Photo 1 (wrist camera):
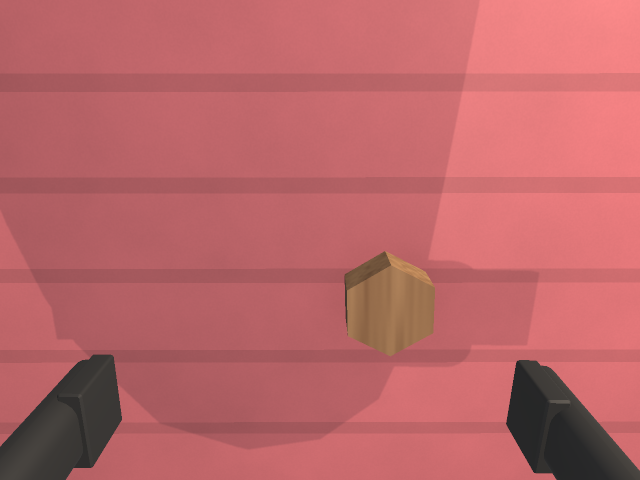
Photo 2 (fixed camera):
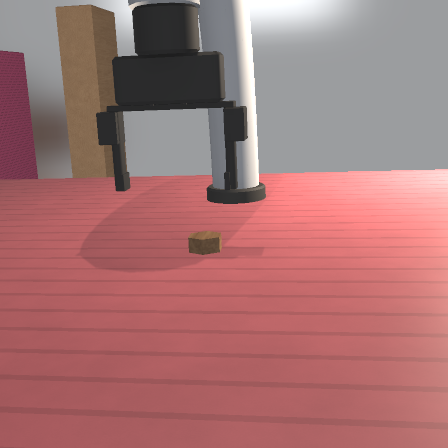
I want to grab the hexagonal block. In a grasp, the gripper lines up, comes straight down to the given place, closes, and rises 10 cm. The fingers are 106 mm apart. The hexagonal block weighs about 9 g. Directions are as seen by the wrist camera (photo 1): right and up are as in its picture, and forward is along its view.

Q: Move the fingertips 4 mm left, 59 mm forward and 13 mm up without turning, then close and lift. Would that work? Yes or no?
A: Yes
